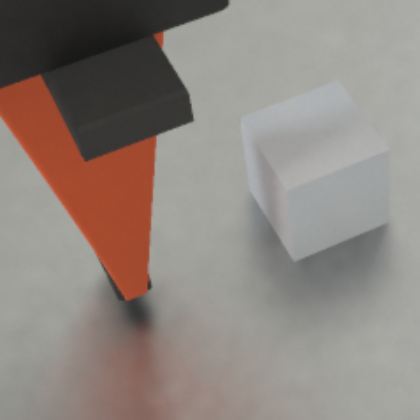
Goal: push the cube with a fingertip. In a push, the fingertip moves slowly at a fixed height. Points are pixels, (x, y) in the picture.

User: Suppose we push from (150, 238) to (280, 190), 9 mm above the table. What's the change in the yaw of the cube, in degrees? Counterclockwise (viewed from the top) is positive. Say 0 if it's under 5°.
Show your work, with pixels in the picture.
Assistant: In the picture, it goes mostly right.
The center of mass is at (316, 170). Projected to the push's height, it's at (316, 177).
The push's line passes through the center of mass.
Pushing right, through the center of mass, slides it with almost no turn.
Answer: 0
